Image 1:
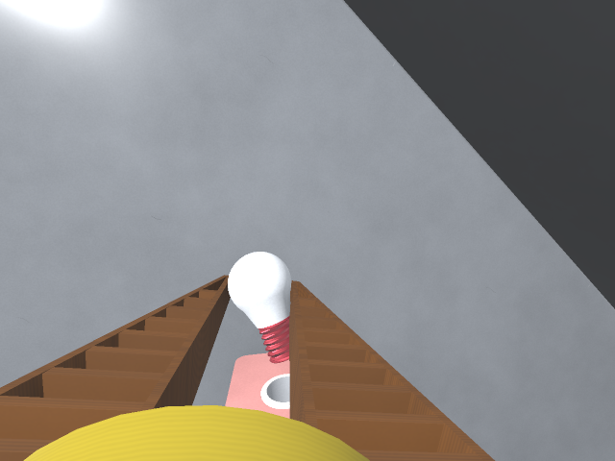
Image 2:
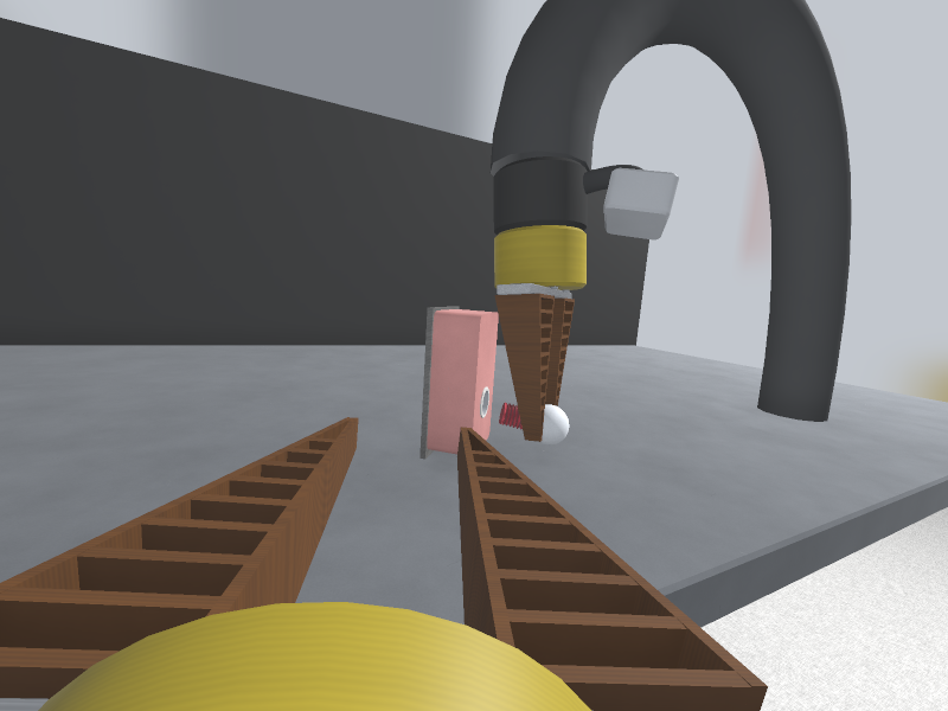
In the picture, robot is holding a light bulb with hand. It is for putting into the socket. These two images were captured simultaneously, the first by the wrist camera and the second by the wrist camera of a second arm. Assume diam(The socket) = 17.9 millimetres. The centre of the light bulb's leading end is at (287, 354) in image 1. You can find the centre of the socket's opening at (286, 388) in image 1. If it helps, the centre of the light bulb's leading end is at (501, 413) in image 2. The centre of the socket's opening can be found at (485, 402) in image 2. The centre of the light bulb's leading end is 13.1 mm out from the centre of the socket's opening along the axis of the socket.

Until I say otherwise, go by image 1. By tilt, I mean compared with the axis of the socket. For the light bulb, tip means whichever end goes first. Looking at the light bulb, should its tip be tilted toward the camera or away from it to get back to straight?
away
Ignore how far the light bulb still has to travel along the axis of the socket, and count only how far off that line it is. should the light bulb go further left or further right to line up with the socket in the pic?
further left
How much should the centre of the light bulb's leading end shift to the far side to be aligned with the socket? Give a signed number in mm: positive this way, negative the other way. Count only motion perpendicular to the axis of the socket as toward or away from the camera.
-6
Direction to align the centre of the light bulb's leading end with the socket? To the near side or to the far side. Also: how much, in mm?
6 mm to the near side
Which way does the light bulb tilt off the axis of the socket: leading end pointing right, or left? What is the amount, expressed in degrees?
17 degrees right
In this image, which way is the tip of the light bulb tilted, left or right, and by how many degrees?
Right, 17 degrees
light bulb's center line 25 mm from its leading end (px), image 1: (268, 304)
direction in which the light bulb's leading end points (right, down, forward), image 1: [0.36, 0.93, -0.04]
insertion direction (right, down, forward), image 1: [0.05, 0.99, 0.13]
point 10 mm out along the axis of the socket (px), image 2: (498, 404)
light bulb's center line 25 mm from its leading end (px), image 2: (534, 421)
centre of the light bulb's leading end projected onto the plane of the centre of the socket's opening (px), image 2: (484, 410)
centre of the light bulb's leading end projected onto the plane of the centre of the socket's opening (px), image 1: (288, 380)
